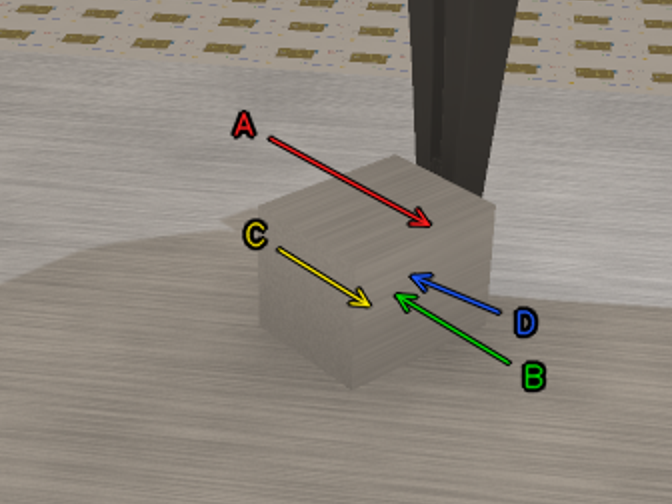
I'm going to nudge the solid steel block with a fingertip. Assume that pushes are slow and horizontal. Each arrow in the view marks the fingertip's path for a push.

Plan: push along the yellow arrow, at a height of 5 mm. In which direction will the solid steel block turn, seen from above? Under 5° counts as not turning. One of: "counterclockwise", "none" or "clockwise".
none
